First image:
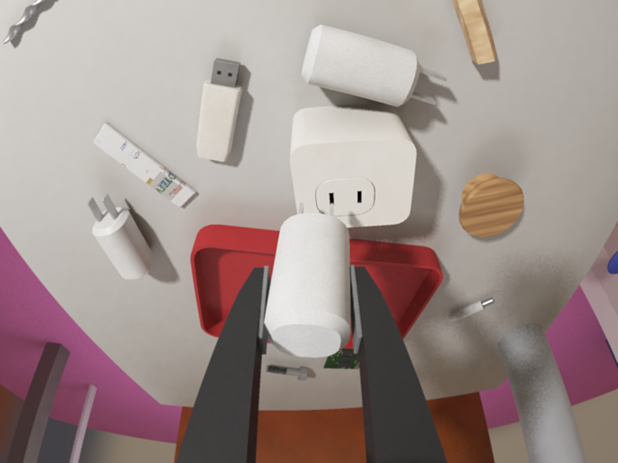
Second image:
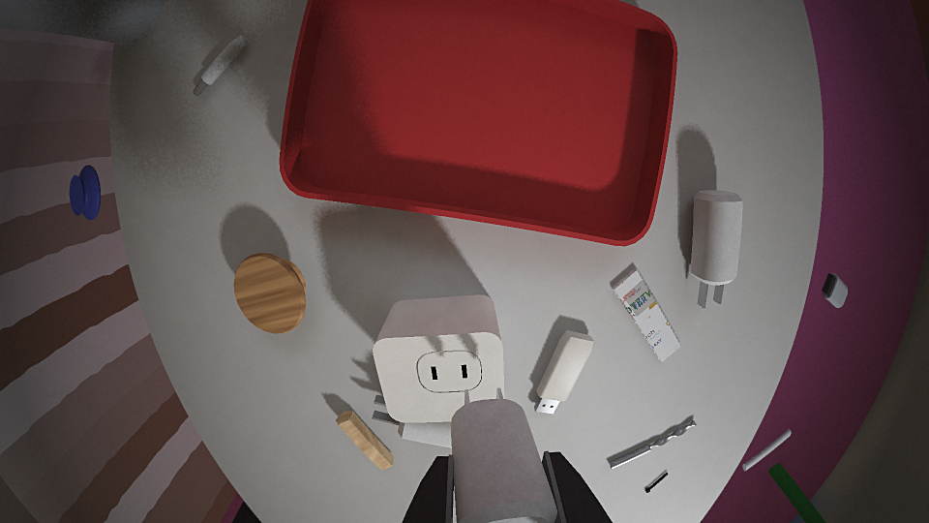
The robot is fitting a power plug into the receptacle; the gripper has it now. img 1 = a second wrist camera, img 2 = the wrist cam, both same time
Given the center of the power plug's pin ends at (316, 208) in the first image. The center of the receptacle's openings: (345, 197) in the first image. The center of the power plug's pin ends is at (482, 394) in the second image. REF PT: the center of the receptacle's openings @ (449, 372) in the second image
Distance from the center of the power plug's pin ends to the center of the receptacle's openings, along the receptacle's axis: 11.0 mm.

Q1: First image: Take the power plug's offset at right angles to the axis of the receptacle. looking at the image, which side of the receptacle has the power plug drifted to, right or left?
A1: left
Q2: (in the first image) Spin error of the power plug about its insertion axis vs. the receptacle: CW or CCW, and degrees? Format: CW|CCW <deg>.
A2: CW 5
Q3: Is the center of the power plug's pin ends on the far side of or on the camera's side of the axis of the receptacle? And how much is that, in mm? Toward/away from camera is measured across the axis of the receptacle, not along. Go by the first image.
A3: Camera's side, 4.4 mm
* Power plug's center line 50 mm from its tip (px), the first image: (309, 306)
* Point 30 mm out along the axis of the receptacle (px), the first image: (352, 244)
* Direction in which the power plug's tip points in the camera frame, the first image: [0.06, -0.68, 0.73]
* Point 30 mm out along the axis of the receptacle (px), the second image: (446, 421)
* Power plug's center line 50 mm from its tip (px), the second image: (501, 498)
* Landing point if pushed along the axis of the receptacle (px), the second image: (481, 378)
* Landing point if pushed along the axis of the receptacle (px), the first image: (316, 192)
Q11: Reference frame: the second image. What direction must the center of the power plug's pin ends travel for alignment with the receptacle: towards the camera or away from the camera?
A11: Towards
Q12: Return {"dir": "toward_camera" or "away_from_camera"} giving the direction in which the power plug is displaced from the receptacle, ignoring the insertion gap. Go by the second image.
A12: {"dir": "away_from_camera"}
